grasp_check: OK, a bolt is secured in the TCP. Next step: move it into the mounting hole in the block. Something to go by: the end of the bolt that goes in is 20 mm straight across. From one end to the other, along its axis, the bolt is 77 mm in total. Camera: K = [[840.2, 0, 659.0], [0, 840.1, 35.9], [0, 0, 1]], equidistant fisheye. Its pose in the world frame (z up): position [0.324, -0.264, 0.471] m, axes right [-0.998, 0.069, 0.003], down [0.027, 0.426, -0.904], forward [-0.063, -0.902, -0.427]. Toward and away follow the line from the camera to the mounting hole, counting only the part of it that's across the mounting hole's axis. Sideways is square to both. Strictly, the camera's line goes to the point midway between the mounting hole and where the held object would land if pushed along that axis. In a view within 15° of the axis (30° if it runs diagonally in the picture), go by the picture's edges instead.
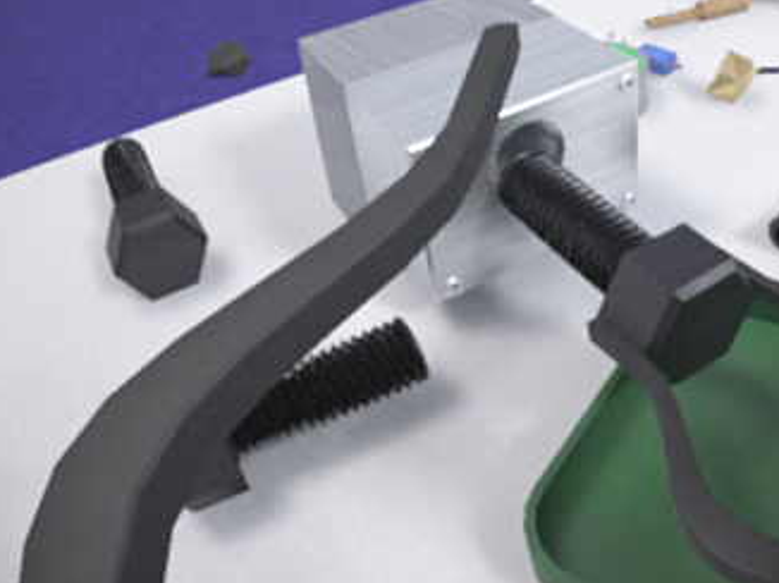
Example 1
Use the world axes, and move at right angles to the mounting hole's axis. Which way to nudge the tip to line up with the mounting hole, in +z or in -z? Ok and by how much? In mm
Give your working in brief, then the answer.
Move down in the image ≈ -5.0 mm, along [0.63, 0.49, -0.60]
Move away from the camera ≈ -1.2 mm, along [-0.48, -0.37, -0.80]
z: -5.0 × -0.6 + -1.2 × -0.8 = 4.0 mm
Answer: +z, 4.0 mm
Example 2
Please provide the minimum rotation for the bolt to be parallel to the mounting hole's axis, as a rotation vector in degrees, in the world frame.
[1, 0, 1]
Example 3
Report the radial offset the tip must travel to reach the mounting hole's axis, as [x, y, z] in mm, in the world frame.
[-2.5, -2.0, 4.0]
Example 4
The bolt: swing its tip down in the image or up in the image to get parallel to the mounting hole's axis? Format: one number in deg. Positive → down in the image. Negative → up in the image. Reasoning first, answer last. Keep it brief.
Tip at (524, 179)
50 mm back along its center line: (634, 270)
If it were straight, that would be at (637, 266)
The difference has a component of 4.9 px down in the image
At about 4.02 px/mm, that's 4.9 / 4.02 = 1.2 mm
Its rear end leans asin(1.2 / 50) = 1° that way, so its tip points up in the image
Answer: 1
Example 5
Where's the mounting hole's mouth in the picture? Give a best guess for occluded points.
(528, 160)
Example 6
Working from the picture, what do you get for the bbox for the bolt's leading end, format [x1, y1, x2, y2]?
[497, 150, 550, 206]
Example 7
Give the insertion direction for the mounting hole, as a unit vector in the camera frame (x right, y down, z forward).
[-0.66, -0.32, 0.68]
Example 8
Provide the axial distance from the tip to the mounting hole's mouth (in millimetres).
1.9 mm
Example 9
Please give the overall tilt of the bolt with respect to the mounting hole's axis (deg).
1°
